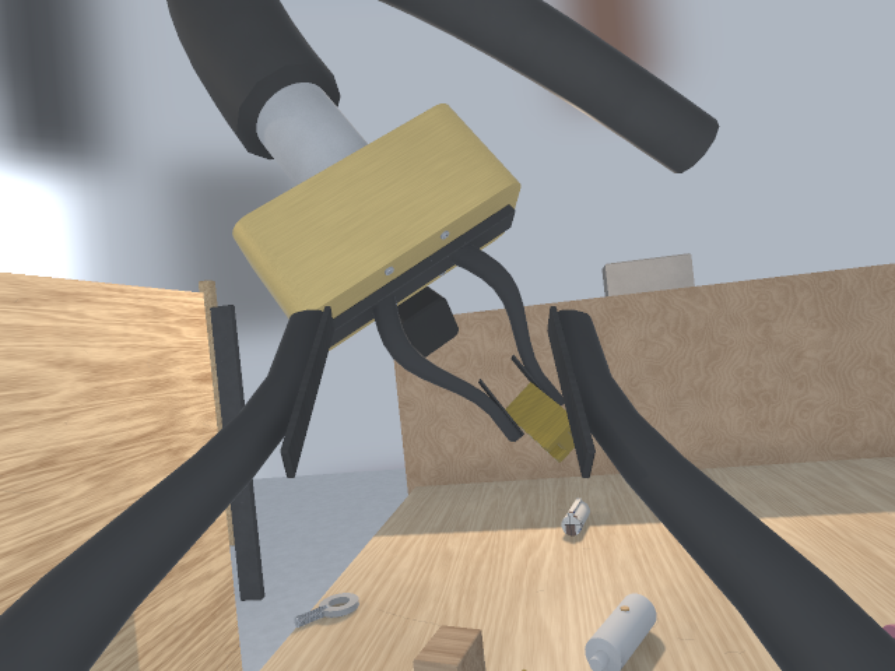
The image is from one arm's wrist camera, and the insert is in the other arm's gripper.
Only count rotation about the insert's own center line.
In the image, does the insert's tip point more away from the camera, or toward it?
Toward

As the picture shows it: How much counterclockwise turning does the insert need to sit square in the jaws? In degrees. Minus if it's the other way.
-15.9

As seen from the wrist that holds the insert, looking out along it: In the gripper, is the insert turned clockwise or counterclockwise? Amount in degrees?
15.9° clockwise
